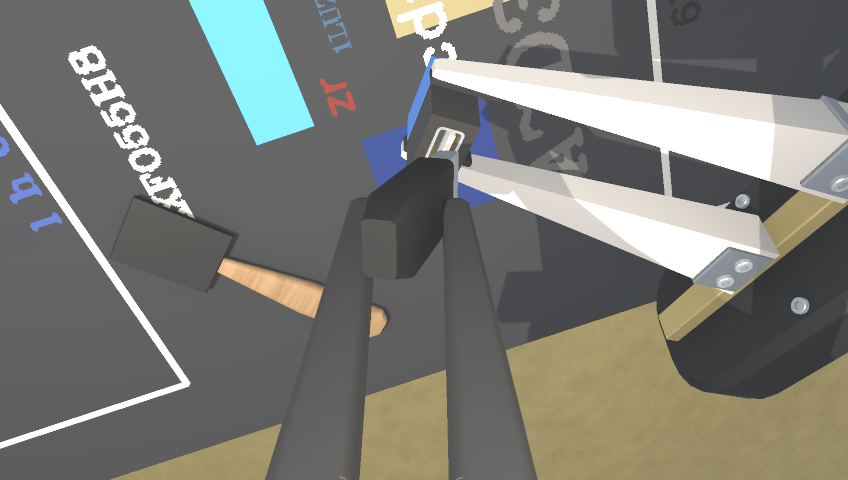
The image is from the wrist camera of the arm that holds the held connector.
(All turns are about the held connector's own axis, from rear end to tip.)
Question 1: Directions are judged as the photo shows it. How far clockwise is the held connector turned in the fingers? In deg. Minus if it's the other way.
0.0
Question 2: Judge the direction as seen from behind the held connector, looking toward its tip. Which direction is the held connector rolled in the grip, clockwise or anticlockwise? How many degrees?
0.0 deg
